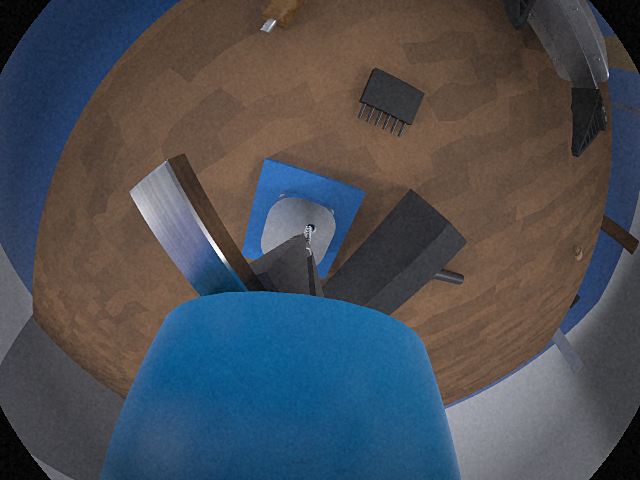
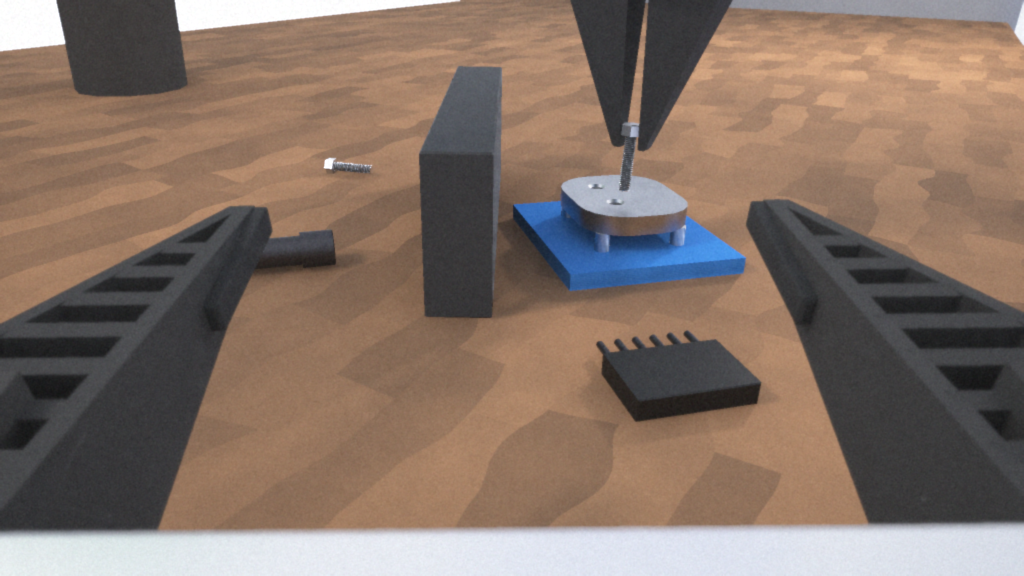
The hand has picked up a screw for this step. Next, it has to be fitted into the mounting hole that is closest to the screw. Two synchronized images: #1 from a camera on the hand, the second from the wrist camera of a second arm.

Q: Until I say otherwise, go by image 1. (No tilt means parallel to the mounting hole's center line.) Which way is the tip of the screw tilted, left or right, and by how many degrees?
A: Right, 5 degrees
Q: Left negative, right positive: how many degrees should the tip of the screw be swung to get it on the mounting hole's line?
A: -5°
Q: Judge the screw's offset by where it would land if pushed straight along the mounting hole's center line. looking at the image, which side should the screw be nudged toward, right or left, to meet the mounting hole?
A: right
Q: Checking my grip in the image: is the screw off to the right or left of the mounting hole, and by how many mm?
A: Left, 1 mm
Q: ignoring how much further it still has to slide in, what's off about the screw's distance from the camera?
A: it's too close
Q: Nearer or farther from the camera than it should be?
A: nearer
